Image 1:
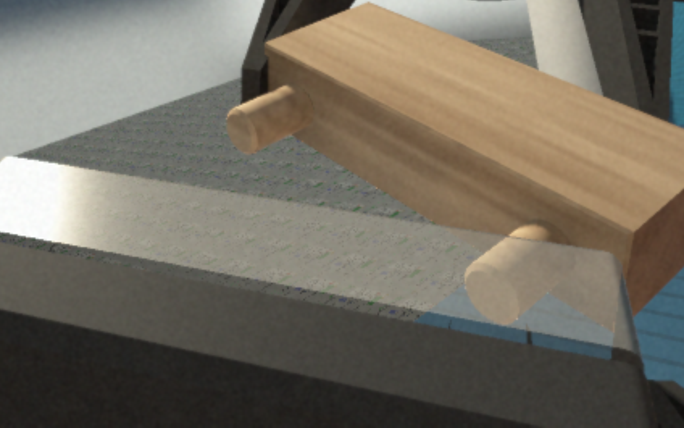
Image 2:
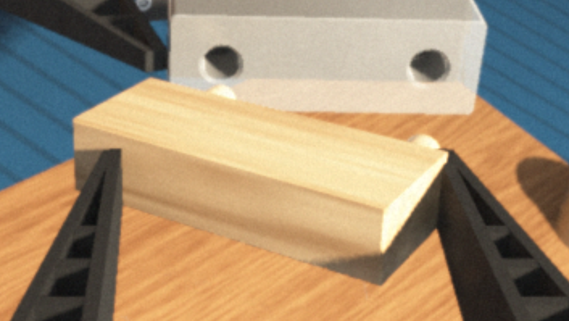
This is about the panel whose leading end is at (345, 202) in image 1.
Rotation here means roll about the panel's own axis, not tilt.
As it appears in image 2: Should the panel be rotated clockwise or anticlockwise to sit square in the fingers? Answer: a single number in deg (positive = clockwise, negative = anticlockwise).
-1
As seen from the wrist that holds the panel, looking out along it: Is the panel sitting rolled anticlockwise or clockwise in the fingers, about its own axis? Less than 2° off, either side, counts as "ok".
ok
